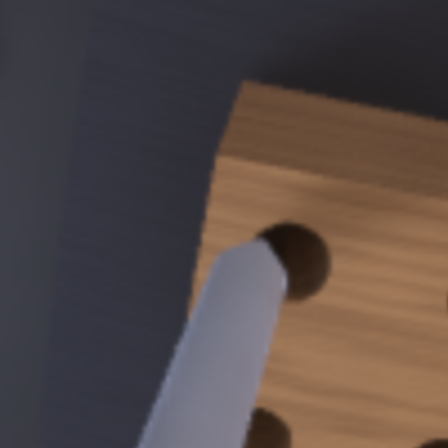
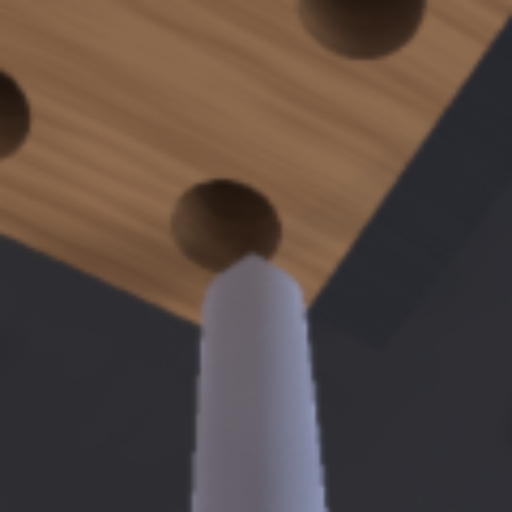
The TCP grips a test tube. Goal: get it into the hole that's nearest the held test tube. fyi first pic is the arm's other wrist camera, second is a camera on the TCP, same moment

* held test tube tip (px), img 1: [259, 246]
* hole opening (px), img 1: [288, 263]
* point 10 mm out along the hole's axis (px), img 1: [286, 284]
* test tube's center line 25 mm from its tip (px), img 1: [232, 323]
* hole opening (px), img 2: [225, 228]
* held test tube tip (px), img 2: [252, 265]
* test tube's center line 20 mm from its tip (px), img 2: [254, 344]
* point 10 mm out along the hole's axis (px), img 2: [213, 270]
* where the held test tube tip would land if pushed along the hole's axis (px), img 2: [254, 259]
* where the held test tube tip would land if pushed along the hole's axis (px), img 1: [259, 244]
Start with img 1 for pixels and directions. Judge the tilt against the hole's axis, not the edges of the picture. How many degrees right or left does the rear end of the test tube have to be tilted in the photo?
6° right.
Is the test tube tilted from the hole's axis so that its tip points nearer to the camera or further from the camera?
nearer
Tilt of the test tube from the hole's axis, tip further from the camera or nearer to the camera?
nearer
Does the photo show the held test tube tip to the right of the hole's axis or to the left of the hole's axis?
left
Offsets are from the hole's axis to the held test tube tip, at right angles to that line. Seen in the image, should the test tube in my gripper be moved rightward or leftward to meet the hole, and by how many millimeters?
Rightward, 5.2 mm
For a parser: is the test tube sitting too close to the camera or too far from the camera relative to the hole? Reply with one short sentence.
It is too close to the camera.
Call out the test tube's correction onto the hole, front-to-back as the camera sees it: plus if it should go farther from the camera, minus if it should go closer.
+3.0 mm
